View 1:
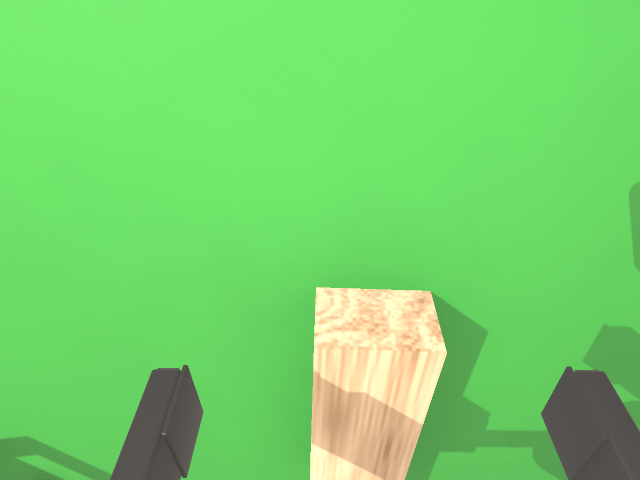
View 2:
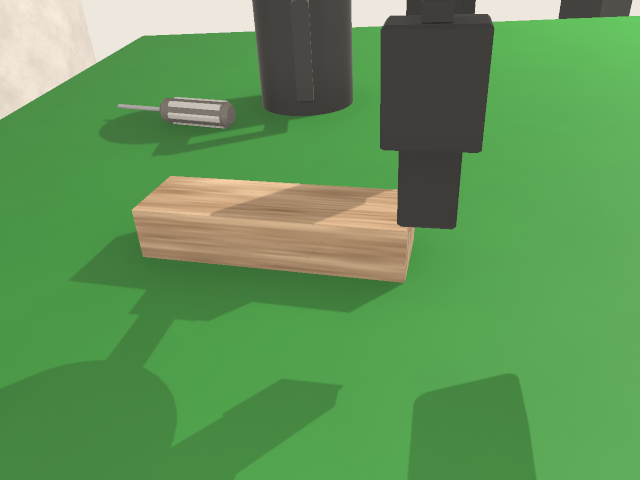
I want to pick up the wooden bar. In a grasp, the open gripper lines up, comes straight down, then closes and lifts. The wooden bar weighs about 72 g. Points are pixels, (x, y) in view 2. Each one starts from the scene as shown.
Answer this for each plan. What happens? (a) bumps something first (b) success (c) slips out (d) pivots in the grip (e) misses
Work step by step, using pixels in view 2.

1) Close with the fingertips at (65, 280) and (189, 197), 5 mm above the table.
Way in: clear.
The fingers overlap it by 20 mm from their tips.
They meet a corner or a slope.
That's too steep for friction to hold.
Answer: c

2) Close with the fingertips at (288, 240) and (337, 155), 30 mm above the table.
Way in: clear.
Between the pads: nothing. They close 5 mm short of it.
Answer: e

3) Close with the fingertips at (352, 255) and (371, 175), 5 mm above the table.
Way in: a finger hits the wooden bar at (374, 217).
Answer: a

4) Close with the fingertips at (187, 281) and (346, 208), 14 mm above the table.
Way in: a finger hits the wooden bar at (345, 187).
Answer: a
